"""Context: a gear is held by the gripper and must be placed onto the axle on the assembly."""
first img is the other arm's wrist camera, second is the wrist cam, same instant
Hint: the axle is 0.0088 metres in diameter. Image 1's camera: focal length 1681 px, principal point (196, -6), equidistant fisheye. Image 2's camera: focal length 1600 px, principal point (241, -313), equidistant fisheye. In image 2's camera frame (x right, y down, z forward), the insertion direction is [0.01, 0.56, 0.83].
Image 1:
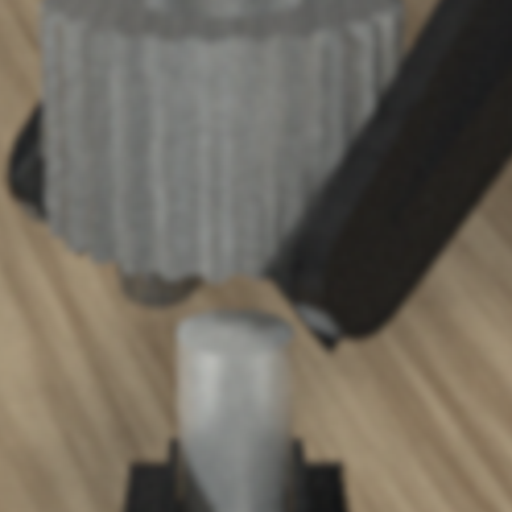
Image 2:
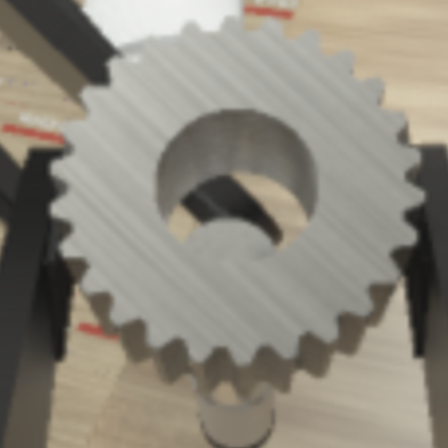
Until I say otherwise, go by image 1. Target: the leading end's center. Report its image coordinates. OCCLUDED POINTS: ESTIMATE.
(223, 216)

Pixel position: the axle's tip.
(235, 331)

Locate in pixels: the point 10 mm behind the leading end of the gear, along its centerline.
(222, 84)

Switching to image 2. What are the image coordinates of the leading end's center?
(238, 240)

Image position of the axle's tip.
(227, 268)

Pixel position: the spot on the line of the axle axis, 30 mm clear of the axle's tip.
(221, 166)

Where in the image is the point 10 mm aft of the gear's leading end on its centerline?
(237, 207)

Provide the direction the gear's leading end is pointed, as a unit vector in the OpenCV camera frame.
[0.01, 0.56, 0.83]

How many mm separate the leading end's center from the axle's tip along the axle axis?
9.0 mm

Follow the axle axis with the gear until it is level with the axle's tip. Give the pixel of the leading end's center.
(239, 266)

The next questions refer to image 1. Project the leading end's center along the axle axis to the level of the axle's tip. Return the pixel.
(224, 328)

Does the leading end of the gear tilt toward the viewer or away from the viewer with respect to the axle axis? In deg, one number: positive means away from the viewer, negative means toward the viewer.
0
